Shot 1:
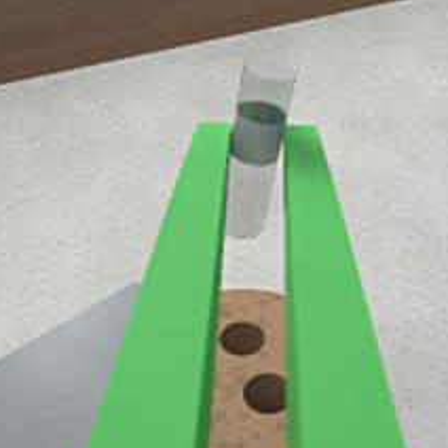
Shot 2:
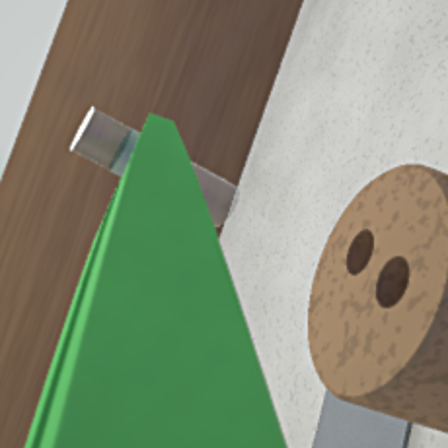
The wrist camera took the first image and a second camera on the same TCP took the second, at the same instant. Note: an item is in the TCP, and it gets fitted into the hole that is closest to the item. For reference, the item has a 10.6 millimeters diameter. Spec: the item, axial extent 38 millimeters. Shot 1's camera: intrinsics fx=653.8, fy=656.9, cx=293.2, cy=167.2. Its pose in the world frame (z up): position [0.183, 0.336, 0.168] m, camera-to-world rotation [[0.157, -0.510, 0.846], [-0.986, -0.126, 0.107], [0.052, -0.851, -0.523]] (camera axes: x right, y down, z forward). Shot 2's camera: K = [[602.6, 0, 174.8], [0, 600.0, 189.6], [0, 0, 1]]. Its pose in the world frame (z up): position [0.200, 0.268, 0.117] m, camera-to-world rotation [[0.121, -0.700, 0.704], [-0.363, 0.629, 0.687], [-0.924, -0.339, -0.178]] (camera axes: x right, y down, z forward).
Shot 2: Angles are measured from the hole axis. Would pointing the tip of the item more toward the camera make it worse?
No

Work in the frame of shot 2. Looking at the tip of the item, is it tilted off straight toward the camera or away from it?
Away

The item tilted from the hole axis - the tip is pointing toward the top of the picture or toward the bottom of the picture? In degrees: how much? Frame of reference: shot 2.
8° down

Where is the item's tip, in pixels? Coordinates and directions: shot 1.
[239, 226]

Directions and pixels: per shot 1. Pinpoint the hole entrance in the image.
[242, 338]

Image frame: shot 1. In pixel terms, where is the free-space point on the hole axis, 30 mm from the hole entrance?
[243, 243]

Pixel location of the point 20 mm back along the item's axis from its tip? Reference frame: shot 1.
[254, 149]

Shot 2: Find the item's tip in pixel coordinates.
[227, 207]

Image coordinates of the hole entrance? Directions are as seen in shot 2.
[359, 252]

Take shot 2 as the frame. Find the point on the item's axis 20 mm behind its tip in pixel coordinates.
[153, 167]

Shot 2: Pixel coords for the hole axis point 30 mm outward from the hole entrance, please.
[248, 211]

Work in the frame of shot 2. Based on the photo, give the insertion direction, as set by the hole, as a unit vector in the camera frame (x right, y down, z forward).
[0.92, 0.34, 0.18]

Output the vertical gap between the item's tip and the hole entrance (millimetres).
34.8

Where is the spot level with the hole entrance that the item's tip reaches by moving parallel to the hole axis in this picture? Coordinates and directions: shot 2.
[357, 254]

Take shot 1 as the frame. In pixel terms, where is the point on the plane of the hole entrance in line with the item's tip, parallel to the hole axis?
[238, 338]
